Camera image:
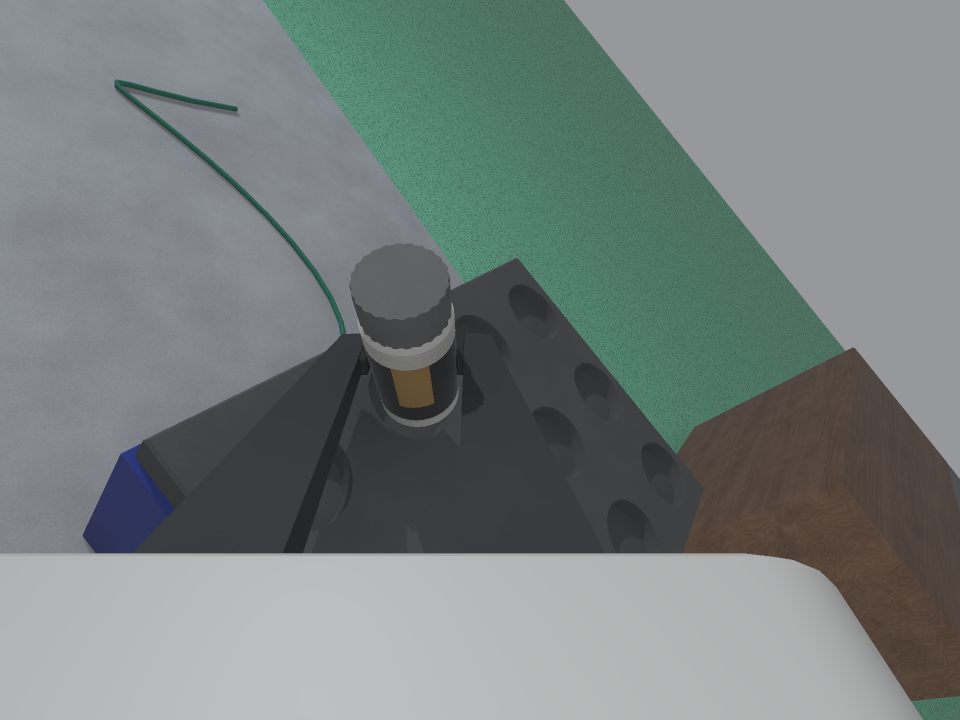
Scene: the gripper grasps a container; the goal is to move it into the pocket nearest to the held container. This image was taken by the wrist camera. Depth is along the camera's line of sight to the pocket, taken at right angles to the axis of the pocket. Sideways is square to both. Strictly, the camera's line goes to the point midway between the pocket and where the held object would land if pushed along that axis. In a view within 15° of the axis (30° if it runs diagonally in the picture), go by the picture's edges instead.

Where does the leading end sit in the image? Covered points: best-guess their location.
(420, 394)

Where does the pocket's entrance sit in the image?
(410, 397)

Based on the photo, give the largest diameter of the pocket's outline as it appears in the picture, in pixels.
92

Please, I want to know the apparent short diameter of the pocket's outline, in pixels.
67

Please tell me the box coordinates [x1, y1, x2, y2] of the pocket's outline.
[368, 357, 447, 439]

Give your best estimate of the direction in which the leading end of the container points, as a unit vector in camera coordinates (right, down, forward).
[0.00, 0.54, 0.84]

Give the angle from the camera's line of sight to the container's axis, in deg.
29

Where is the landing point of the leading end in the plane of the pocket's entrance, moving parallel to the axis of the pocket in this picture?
(407, 405)

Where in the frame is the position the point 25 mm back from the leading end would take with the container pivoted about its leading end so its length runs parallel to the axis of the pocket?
(465, 355)

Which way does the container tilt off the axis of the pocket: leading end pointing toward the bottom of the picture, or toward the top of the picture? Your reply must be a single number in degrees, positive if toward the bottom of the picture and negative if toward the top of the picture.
25

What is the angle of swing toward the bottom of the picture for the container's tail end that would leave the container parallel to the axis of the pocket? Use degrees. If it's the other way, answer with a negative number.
25

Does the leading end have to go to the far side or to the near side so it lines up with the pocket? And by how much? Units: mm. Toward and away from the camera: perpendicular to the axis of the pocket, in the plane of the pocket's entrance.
3.2 mm to the far side

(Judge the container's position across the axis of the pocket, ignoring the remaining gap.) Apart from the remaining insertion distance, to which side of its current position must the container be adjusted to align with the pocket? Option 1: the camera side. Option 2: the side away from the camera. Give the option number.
2

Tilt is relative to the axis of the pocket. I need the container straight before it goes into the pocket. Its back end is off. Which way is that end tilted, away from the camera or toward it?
Toward the camera.

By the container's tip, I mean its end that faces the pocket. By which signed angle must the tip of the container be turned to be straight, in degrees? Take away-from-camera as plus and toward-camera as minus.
-28°
